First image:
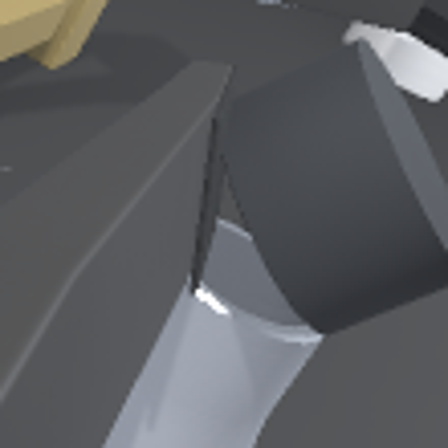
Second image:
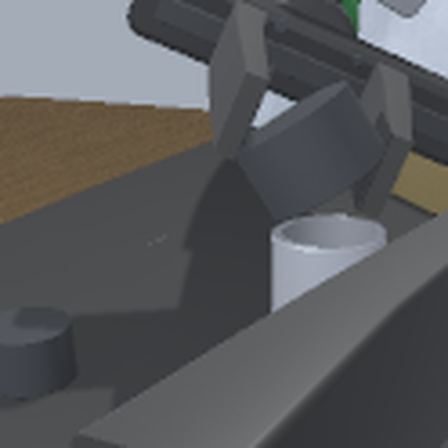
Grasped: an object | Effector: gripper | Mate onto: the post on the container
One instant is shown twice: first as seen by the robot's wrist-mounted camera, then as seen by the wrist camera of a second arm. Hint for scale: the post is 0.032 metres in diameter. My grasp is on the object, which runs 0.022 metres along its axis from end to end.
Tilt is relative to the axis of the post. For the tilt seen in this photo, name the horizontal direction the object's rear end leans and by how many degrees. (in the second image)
Left, 31°
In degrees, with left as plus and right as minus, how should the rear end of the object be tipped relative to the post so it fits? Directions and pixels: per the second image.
-31°
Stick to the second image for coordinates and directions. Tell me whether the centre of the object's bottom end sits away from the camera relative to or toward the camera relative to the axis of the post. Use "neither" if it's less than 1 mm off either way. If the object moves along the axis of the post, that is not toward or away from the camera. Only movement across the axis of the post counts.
Away
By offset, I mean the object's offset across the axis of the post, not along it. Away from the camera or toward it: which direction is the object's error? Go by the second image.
Away from the camera.
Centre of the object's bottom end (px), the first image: (277, 217)
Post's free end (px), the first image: (241, 269)
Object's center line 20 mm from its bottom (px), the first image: (404, 161)
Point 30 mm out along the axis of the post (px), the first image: (347, 109)
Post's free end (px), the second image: (329, 231)
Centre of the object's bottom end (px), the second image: (330, 183)
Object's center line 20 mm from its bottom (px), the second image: (293, 122)
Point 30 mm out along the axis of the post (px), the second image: (329, 123)
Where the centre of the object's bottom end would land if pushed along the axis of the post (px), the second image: (330, 225)
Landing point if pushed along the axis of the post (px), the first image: (235, 281)
